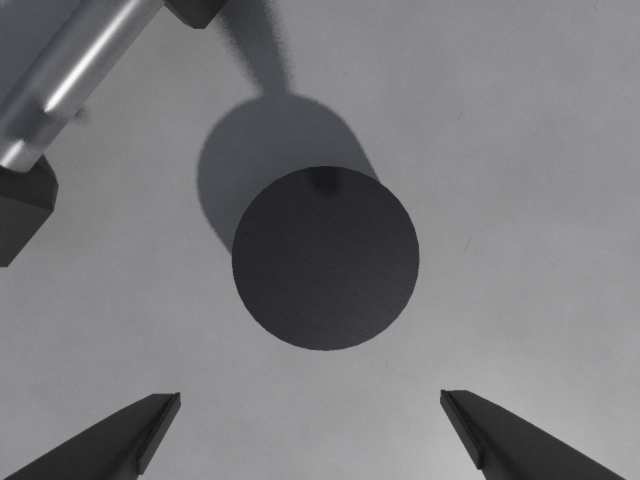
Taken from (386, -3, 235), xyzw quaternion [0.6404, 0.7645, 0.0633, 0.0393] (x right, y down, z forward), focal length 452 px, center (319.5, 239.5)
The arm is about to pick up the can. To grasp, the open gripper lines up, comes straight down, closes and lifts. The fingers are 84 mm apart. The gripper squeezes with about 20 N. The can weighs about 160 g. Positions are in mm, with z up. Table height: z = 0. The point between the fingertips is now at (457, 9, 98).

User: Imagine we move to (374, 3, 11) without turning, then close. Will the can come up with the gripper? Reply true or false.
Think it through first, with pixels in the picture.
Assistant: Open fingertips: (240, 150) and (413, 150)
Their height above the table: 11 mm
Way in: clear.
Between the pads: nothing. They close 5 mm to the side of it.
Answer: false

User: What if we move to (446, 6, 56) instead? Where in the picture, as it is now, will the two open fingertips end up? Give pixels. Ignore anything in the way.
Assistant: (205, 323) and (409, 321)

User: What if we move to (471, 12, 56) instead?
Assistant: (211, 380) and (411, 378)

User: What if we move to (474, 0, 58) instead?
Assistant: (179, 385) and (381, 382)

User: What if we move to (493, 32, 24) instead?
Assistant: (257, 400) and (426, 398)

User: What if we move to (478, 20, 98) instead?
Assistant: (203, 461) and (456, 457)
